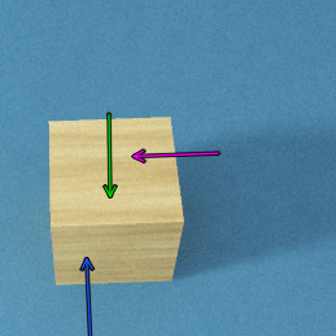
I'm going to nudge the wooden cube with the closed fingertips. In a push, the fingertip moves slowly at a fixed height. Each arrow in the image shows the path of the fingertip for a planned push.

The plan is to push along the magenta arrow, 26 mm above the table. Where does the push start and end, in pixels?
From (218, 153) to (133, 156)

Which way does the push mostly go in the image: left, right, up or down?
left

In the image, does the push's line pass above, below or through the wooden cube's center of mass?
Above it

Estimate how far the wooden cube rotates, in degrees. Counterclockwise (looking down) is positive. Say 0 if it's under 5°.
31
